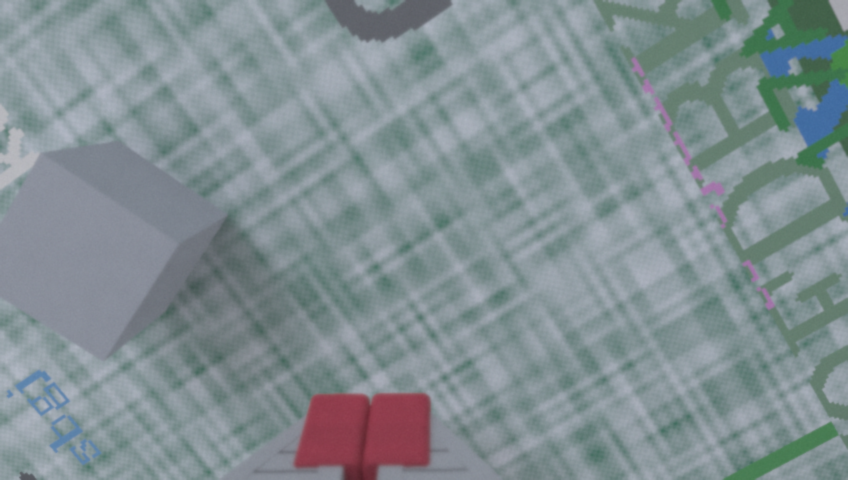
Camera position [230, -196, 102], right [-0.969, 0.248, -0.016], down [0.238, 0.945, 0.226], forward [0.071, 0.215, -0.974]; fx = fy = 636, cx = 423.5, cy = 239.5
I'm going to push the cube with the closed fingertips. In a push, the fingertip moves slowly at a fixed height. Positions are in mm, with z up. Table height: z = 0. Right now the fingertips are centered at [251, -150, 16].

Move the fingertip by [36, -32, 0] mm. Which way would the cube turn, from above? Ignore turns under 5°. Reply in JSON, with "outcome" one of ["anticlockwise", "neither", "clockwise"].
{"outcome": "clockwise"}

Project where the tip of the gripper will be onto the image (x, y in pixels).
[74, 292]
